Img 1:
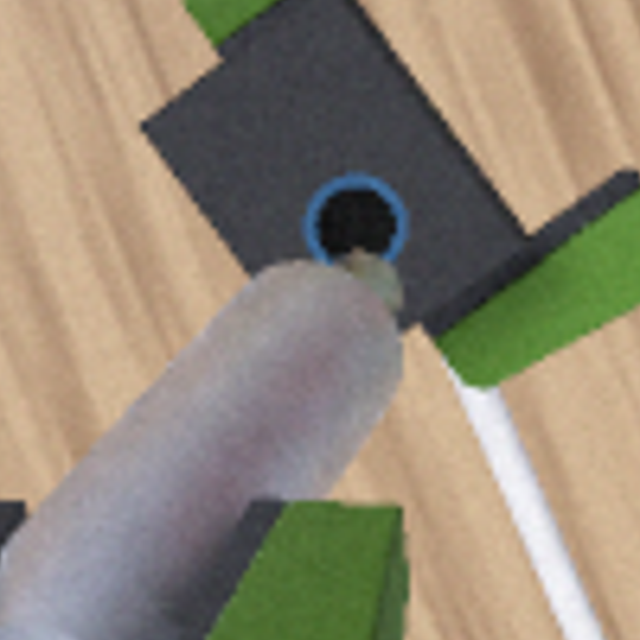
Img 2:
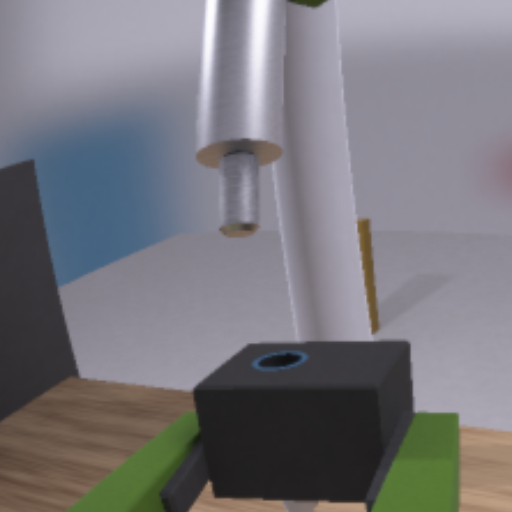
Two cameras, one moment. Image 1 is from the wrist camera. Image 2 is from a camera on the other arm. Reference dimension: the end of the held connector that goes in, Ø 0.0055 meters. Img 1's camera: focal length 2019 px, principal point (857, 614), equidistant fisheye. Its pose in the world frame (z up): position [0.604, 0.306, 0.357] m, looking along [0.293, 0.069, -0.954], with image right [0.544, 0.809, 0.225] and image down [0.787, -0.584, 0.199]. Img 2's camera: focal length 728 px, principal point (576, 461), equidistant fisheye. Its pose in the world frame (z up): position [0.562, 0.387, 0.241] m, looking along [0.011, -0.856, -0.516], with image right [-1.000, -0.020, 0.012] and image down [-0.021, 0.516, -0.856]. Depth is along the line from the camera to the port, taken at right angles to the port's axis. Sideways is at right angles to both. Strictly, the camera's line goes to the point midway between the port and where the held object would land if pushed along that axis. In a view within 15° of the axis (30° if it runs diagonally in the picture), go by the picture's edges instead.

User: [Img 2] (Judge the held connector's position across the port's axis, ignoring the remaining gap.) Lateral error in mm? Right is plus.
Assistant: -4 mm
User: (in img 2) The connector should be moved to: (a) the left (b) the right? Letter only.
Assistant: b
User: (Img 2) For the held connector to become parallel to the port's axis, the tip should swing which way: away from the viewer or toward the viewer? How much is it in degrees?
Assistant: 21° away
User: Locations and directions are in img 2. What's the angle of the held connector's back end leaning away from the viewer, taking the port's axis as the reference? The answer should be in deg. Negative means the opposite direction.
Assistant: 21
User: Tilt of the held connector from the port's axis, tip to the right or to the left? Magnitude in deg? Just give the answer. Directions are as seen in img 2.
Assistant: 3° left
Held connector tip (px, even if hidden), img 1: (366, 285)
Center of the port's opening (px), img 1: (355, 226)
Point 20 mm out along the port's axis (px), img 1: (327, 241)
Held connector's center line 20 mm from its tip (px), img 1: (263, 411)
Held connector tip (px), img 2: (239, 234)
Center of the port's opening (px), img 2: (279, 360)
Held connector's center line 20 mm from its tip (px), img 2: (240, 94)
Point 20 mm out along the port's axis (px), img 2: (265, 212)
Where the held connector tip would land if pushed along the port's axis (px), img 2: (254, 361)
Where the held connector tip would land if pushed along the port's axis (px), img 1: (386, 266)
